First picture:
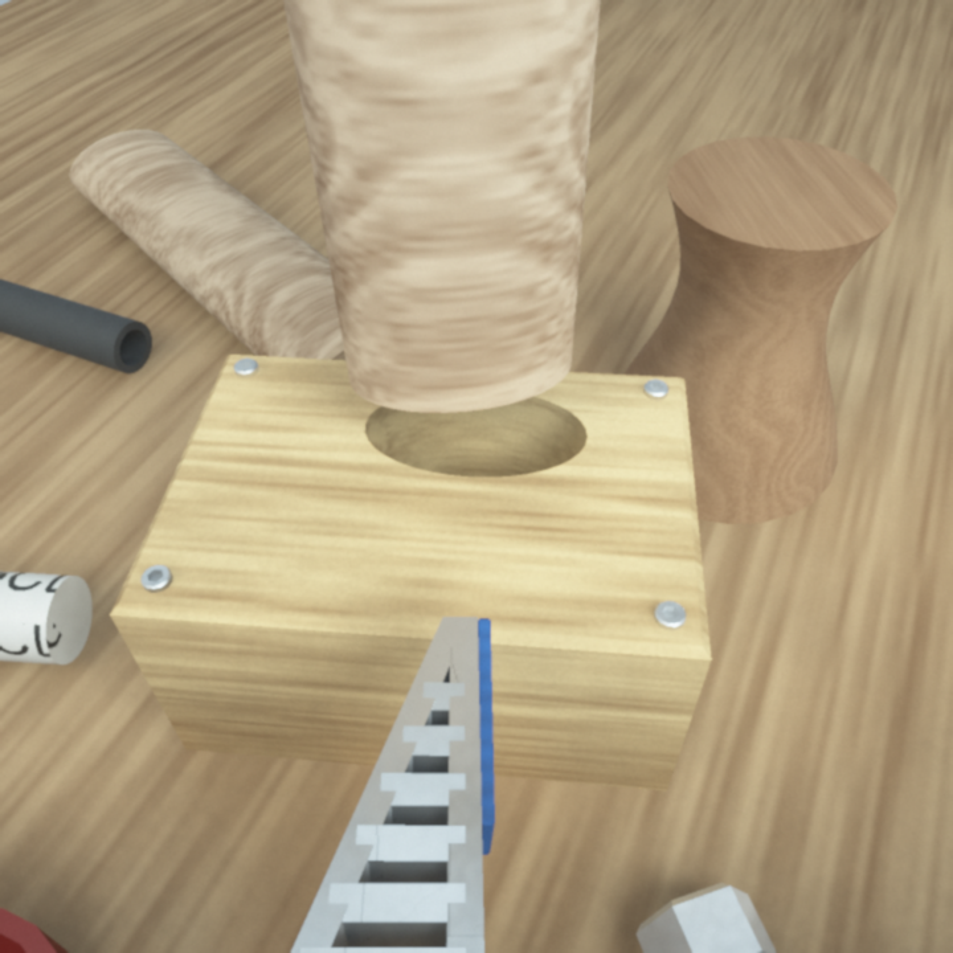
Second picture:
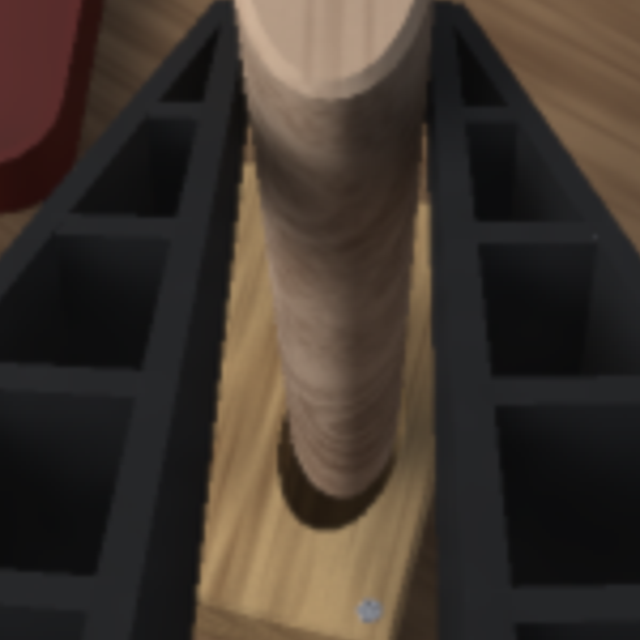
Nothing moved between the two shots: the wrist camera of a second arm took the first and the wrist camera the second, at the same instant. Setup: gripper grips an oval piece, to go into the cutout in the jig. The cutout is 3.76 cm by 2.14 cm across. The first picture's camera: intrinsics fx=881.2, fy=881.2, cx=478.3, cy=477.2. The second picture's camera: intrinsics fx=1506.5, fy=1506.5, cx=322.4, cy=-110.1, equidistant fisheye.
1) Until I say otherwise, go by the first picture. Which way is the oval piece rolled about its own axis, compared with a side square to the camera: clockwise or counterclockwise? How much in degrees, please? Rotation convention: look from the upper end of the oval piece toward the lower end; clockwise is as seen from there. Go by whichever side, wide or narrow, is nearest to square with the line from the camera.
5 degrees counterclockwise
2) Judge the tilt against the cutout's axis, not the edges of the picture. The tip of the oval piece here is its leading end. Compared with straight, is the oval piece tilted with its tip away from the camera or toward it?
It's tilted with its tip away from the camera.
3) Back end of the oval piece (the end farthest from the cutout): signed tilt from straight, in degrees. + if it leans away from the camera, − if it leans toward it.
-2°
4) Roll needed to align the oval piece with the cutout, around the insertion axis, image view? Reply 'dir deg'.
cw 12
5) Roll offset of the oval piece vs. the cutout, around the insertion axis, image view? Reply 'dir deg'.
ccw 12
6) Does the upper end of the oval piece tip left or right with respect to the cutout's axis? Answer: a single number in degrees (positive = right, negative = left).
0
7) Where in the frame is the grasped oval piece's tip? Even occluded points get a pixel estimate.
[461, 375]
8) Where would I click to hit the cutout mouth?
[475, 430]
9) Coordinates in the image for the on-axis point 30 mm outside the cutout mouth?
[471, 279]
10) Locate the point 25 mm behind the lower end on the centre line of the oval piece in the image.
[455, 238]
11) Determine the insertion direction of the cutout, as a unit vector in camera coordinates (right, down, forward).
[0.01, 0.68, 0.73]
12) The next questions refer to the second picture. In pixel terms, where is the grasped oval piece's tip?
[344, 400]
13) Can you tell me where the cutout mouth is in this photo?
[342, 431]
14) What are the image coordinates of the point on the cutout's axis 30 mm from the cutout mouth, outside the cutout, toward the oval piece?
[346, 378]
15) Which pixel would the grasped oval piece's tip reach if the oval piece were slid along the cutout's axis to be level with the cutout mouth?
[343, 420]
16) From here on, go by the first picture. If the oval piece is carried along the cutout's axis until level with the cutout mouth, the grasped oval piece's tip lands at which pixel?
[463, 431]
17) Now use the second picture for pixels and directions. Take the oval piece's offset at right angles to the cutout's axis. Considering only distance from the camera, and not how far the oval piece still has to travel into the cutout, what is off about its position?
It is too far from the camera
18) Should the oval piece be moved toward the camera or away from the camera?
toward the camera
